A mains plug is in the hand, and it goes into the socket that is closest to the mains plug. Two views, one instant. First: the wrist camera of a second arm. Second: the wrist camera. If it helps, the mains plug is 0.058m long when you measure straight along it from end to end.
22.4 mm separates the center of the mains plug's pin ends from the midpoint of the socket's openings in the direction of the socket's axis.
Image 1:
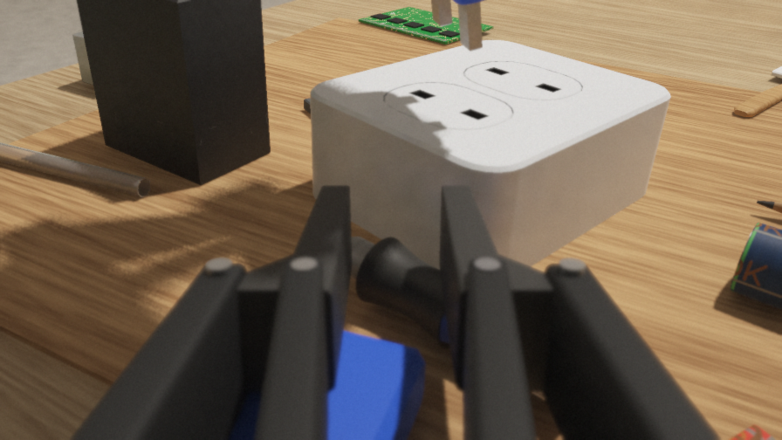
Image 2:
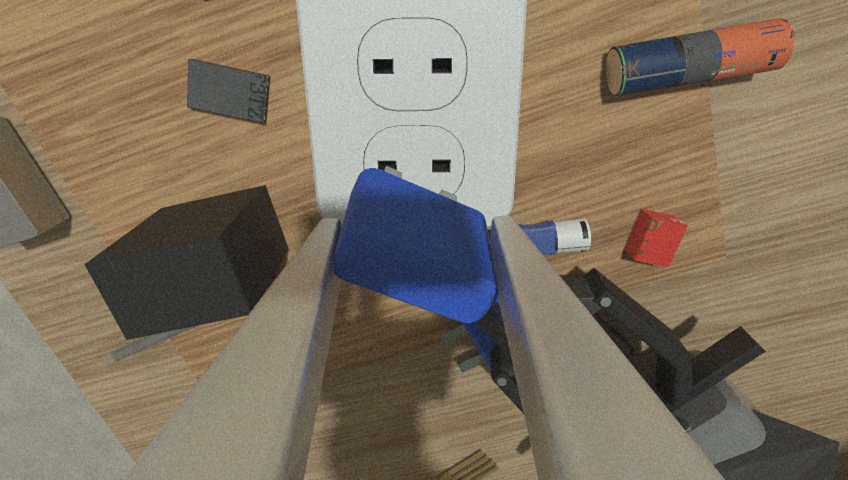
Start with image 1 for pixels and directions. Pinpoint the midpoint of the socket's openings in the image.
(447,104)
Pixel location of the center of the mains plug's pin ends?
(456,34)
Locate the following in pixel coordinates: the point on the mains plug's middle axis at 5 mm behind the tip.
(455,17)
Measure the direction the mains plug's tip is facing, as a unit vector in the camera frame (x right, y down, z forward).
[0.12, 0.79, 0.60]
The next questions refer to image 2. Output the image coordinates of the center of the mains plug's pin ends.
(419,184)
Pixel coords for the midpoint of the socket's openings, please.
(414,166)
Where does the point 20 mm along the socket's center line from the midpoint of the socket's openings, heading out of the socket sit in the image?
(414,180)
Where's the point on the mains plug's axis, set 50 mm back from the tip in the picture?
(416,269)
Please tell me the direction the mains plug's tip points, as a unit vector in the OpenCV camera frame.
[0.01, -0.57, 0.82]
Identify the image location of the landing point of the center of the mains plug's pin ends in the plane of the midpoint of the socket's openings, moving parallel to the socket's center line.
(419,168)
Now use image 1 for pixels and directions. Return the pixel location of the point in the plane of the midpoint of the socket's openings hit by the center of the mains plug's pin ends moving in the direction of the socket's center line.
(450,106)
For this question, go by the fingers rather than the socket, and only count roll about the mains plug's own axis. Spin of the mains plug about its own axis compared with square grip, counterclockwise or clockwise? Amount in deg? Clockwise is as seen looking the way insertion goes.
clockwise, 25.5°
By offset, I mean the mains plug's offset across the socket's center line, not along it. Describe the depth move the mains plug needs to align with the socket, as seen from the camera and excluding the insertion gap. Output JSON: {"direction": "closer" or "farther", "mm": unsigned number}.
{"direction": "farther", "mm": 1.9}
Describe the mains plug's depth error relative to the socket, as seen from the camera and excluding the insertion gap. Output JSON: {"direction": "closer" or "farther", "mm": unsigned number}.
{"direction": "closer", "mm": 1.9}
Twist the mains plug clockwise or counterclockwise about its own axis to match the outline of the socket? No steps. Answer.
counterclockwise
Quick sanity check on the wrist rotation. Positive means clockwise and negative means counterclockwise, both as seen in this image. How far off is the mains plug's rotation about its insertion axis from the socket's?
25.7°
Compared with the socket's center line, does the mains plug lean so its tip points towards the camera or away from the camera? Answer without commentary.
away
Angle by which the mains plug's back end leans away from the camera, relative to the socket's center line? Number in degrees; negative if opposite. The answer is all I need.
-7.3
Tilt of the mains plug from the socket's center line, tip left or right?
right
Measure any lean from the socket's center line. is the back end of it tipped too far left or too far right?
left
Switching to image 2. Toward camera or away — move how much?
0.8 mm toward the camera.
